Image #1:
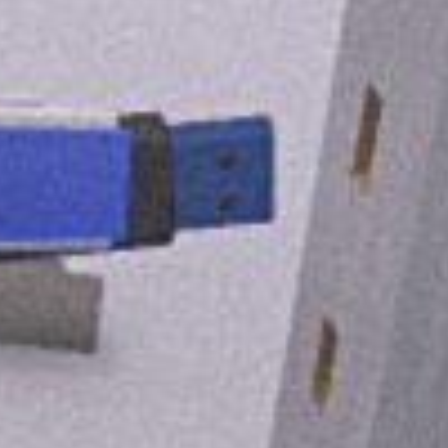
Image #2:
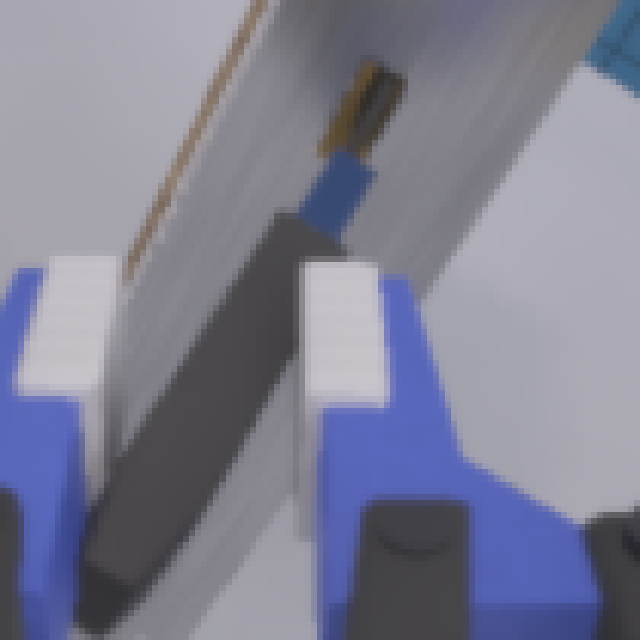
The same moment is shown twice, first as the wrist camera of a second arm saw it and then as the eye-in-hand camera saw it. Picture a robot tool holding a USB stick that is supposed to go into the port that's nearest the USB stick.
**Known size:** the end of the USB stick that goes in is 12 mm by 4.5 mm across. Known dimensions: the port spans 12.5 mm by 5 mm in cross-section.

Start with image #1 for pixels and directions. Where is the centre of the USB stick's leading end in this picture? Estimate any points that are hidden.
(273, 168)
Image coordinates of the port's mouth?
(367, 138)
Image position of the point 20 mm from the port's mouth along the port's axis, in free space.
(200, 144)
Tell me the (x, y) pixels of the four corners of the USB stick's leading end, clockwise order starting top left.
(269, 112), (276, 132), (276, 223), (270, 202)
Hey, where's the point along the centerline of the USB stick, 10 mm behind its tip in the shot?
(186, 176)
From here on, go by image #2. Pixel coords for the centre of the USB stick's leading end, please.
(332, 200)
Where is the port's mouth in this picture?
(361, 118)
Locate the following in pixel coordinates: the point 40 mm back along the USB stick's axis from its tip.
(151, 502)
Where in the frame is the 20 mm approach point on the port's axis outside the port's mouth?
(332, 226)
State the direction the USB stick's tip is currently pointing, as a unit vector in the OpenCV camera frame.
[0.40, -0.60, 0.70]
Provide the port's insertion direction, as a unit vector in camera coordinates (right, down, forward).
[0.22, -0.57, 0.79]
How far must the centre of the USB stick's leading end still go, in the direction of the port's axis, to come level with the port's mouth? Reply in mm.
10.9 mm
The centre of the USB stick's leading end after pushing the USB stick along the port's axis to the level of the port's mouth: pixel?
(348, 144)
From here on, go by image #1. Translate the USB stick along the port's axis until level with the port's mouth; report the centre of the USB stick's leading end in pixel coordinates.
(362, 164)
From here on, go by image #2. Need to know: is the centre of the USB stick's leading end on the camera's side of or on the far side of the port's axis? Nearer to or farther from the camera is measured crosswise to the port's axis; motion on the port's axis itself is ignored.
Far side
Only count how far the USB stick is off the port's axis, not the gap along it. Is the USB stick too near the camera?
No
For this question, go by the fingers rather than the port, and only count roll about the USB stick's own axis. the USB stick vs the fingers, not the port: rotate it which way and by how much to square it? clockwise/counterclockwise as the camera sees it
counterclockwise, 22°
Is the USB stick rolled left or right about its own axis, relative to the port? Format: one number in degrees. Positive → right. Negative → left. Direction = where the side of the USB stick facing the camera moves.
0
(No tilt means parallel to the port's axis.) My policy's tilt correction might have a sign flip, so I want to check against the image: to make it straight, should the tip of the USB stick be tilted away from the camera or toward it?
The tip should be tilted away from the camera.
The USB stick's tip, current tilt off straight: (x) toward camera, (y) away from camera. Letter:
x
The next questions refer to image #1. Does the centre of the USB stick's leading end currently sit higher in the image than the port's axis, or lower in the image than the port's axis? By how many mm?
Lower, 3.0 mm
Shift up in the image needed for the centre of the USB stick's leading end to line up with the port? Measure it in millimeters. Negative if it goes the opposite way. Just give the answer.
3.0
